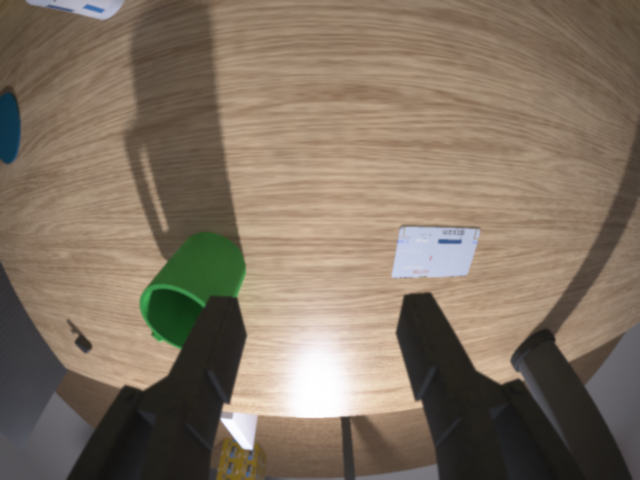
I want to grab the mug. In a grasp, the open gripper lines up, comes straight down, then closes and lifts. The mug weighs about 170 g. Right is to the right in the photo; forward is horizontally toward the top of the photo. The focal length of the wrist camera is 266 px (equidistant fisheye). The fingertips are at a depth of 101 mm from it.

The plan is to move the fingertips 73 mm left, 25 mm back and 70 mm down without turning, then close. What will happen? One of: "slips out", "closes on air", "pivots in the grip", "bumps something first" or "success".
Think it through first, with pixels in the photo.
Open fingertips: (176, 270) and (257, 271)
Their height above the table: 59 mm
Way in: a finger hits the mug at (160, 284).
Answer: bumps something first
